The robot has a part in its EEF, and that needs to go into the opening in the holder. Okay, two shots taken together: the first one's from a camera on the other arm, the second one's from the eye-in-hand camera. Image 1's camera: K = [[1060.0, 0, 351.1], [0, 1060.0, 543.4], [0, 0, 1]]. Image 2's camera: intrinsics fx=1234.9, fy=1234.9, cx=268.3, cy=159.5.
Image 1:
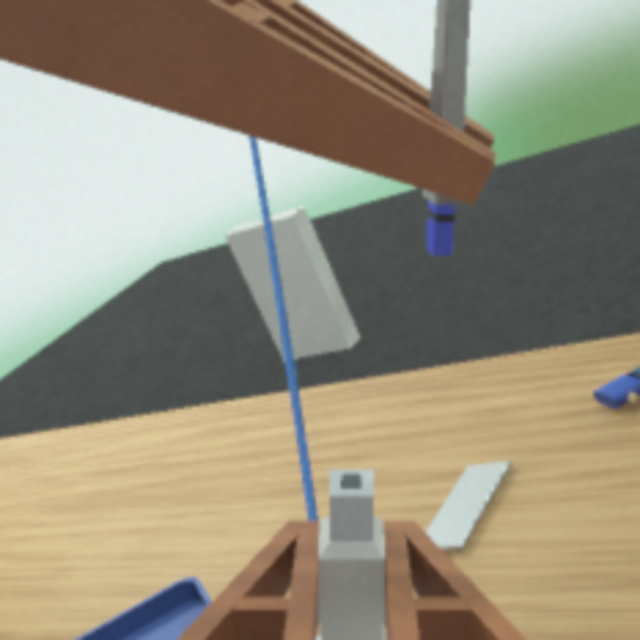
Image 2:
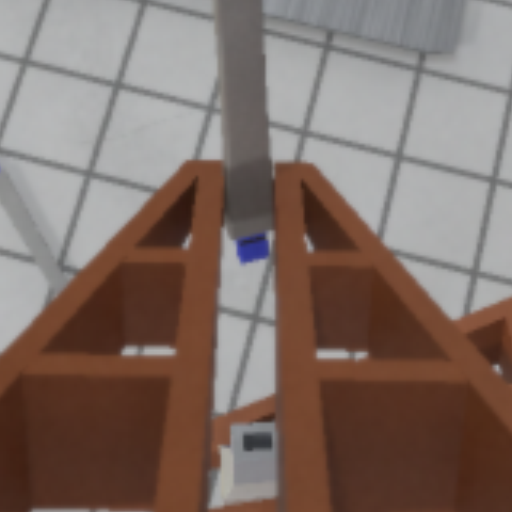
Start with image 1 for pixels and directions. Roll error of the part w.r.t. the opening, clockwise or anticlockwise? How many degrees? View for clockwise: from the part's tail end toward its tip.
Unclear from this view: probably between 1° anticlockwise and 30° anticlockwise. I'd look again from closer, or from another side.

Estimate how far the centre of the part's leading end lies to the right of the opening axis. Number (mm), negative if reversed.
10.1

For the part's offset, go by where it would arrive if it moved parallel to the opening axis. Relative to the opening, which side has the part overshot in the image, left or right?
Right

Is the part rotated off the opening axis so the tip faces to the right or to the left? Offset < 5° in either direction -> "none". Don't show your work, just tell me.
none

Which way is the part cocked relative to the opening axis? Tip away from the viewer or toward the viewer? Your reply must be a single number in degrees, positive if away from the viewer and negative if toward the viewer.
-3

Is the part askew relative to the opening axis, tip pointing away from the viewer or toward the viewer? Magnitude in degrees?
Toward, 3°

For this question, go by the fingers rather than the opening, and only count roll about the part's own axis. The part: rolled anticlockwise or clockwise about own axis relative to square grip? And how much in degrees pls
Can't tell exactly from this view: probably between 4° clockwise and 24° anticlockwise. A closer look or another angle would help.
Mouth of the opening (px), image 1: [351, 481]
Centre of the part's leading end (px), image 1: [439, 252]
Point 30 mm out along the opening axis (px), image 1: [351, 252]
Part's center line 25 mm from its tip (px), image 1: [452, 11]
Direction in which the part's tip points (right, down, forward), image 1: [-0.02, 0.88, 0.48]
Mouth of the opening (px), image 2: [258, 441]
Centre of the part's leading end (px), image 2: [252, 254]
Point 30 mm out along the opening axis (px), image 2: [260, 321]
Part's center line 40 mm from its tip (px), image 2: [238, 17]
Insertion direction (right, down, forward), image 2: [-0.02, 0.66, 0.75]
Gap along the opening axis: 30.0 mm
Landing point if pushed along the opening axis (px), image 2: [250, 378]
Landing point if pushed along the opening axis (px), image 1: [429, 481]
